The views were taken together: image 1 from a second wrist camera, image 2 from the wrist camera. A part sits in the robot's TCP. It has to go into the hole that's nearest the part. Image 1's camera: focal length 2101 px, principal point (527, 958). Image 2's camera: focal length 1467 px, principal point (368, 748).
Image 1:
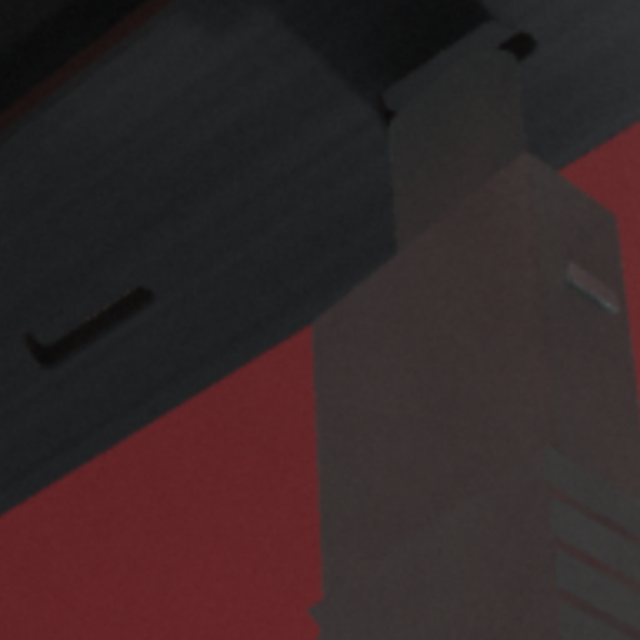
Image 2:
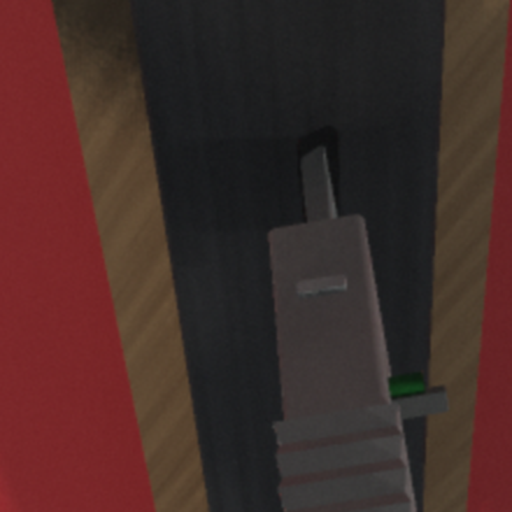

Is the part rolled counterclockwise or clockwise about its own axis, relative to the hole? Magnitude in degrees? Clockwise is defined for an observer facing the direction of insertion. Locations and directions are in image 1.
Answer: 7° counterclockwise
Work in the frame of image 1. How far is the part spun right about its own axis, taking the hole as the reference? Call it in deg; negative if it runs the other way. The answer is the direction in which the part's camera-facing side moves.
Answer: -7
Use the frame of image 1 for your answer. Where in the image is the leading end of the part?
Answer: (445, 91)
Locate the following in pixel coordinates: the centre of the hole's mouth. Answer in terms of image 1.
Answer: (449, 77)
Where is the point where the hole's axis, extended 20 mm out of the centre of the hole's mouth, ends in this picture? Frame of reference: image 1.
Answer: (471, 355)
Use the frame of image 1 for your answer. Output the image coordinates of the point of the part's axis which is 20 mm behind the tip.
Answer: (468, 371)
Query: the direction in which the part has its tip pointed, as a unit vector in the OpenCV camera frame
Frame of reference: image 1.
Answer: [-0.08, -0.91, 0.42]
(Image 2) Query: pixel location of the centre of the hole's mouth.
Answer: (319, 181)
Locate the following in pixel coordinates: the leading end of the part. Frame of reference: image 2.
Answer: (320, 191)
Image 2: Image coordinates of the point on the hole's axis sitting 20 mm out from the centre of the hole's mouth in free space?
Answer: (338, 356)
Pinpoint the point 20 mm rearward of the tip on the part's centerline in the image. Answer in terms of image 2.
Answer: (339, 367)
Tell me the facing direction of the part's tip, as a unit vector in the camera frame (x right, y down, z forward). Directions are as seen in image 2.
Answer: [-0.09, -0.87, 0.49]
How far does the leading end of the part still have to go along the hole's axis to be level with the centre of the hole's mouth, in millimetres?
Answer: 1 mm
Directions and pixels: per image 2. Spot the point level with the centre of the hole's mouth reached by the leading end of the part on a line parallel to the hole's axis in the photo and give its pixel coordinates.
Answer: (319, 184)
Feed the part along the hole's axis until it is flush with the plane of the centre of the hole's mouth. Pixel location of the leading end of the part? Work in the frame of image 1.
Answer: (444, 80)
